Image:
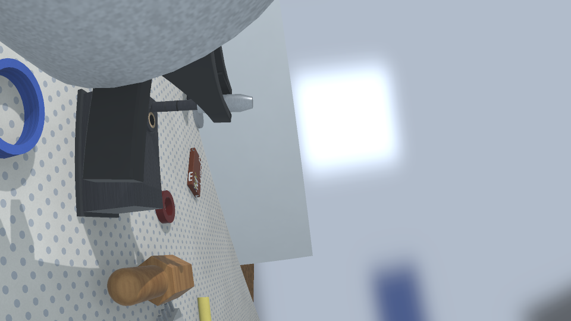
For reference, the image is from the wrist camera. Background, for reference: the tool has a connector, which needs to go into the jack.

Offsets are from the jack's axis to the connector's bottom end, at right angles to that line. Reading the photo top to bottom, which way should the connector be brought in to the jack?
Toward the bottom
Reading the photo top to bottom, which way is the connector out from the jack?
Toward the top
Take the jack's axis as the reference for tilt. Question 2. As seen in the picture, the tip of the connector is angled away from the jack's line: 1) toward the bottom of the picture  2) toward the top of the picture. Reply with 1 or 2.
2
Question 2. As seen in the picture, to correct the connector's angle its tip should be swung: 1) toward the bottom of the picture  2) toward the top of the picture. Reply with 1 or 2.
1
